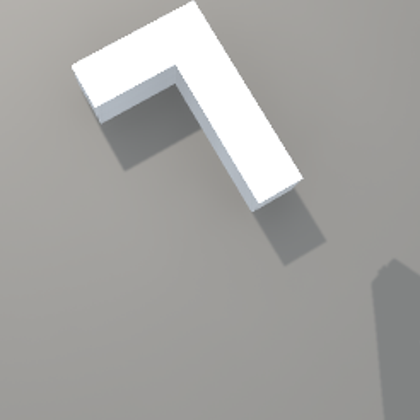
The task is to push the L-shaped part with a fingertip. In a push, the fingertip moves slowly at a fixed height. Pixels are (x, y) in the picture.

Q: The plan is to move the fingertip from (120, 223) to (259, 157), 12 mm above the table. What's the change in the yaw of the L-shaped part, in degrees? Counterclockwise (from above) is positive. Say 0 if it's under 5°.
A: 21
